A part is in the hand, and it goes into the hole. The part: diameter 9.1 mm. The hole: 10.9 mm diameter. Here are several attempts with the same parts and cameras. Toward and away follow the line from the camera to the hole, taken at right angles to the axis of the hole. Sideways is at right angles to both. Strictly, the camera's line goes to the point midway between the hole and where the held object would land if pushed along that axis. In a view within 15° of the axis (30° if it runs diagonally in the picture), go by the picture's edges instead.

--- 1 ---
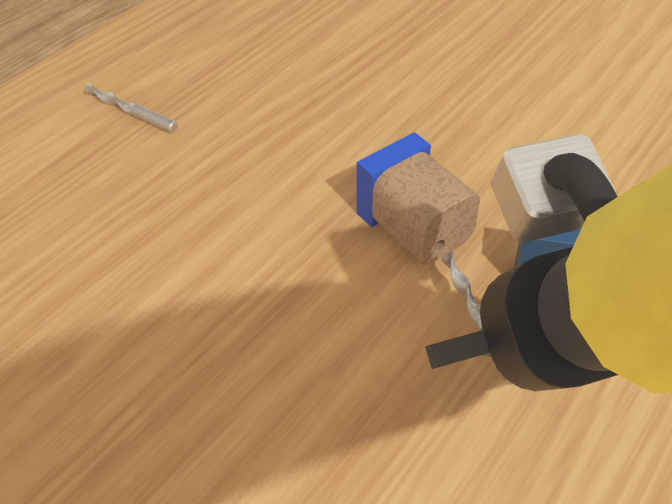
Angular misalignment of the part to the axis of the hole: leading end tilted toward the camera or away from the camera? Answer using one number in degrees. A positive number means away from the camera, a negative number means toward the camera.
9

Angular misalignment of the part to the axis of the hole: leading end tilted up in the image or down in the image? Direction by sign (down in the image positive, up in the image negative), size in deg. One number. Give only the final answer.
-17
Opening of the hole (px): (437, 247)
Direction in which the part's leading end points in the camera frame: [-0.31, -0.73, 0.61]

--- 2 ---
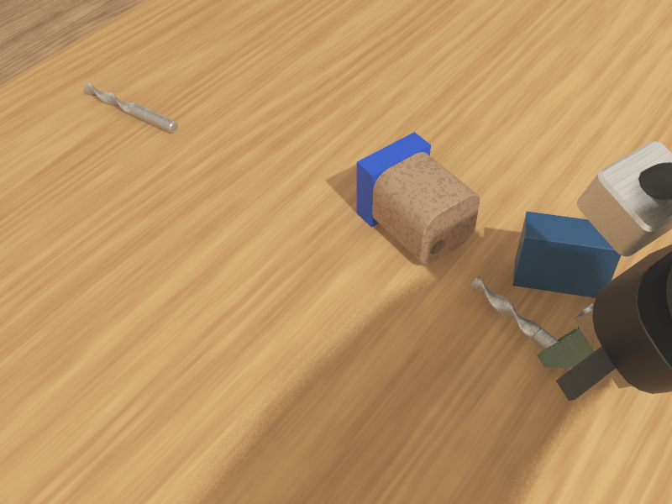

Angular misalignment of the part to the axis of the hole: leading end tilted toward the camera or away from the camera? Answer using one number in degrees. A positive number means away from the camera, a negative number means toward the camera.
-1

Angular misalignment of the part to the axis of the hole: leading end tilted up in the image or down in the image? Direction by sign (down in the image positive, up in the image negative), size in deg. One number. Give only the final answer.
2
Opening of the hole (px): (437, 247)
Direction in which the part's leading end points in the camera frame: [-0.63, -0.58, 0.52]

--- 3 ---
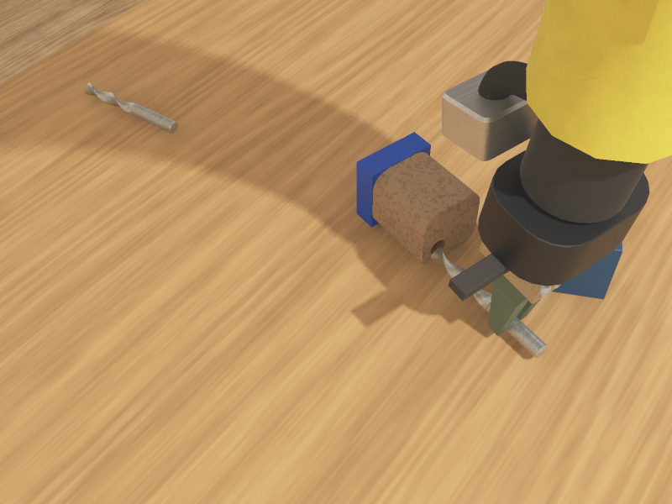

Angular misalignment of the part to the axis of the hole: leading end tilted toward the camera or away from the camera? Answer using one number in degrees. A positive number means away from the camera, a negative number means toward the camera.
-1

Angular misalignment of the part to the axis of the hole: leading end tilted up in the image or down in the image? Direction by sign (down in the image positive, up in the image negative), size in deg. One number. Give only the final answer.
-1
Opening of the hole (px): (437, 247)
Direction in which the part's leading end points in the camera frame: [-0.60, -0.61, 0.52]

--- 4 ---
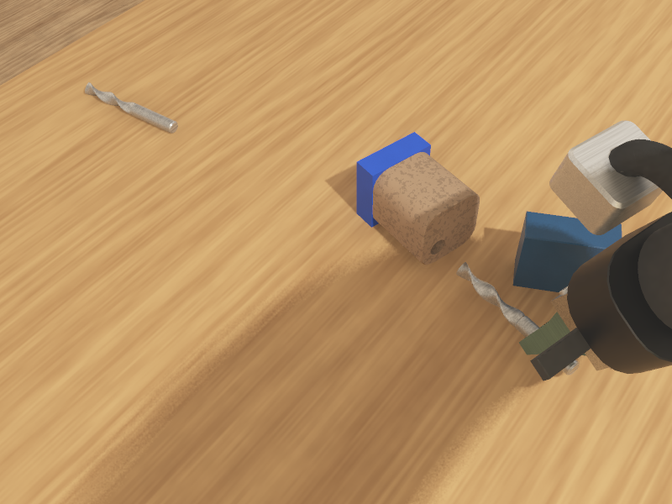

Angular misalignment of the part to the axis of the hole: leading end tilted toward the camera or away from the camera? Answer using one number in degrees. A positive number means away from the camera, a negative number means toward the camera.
0

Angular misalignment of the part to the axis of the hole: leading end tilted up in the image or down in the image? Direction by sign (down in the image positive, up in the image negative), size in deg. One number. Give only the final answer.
0
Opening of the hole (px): (437, 247)
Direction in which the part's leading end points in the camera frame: [-0.60, -0.60, 0.54]

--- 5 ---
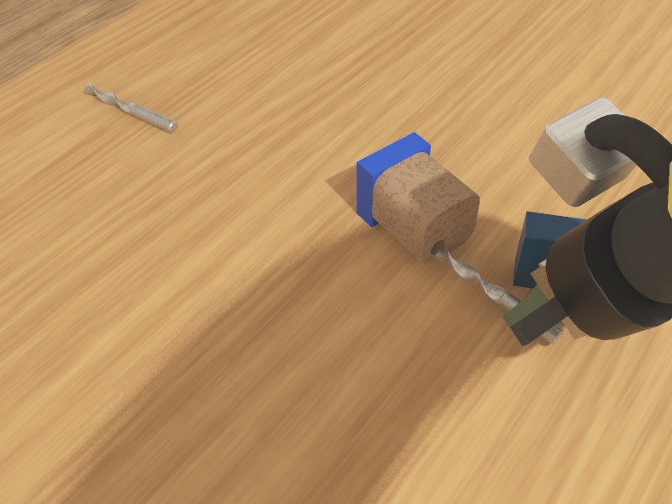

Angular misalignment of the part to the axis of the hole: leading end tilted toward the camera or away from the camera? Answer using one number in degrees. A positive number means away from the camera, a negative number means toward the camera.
-4

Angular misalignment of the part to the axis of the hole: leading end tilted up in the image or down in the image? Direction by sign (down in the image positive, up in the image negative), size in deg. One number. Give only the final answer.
6
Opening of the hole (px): (437, 247)
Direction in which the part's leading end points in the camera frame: [-0.69, -0.54, 0.48]

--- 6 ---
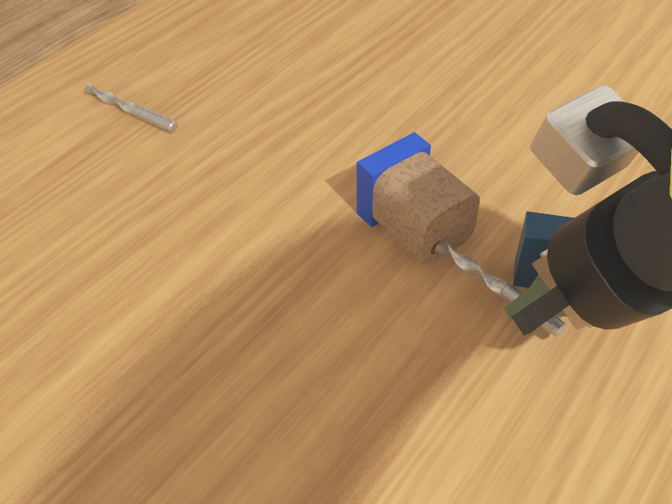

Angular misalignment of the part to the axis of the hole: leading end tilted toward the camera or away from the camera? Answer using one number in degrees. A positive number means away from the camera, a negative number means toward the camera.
-6

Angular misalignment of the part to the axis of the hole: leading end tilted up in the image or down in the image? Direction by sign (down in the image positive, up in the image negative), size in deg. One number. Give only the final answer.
6
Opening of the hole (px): (437, 247)
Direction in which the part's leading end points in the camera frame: [-0.71, -0.54, 0.45]

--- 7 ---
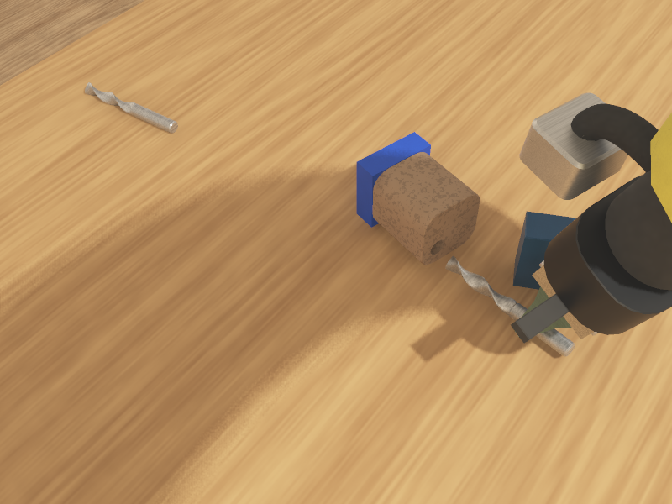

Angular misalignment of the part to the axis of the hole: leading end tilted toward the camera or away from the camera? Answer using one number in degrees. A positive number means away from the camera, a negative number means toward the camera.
-3

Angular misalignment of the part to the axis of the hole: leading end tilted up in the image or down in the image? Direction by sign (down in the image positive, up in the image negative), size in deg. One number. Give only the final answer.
5
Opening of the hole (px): (437, 247)
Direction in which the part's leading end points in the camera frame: [-0.68, -0.54, 0.50]

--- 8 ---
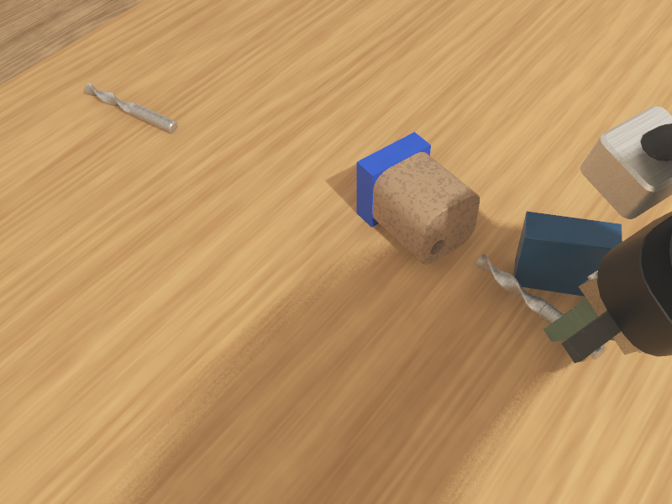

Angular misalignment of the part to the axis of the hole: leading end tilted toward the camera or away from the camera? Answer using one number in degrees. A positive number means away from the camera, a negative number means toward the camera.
-2

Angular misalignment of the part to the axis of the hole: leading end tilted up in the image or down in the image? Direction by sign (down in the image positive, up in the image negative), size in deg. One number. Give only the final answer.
3
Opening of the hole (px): (437, 247)
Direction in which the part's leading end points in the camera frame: [-0.64, -0.57, 0.52]
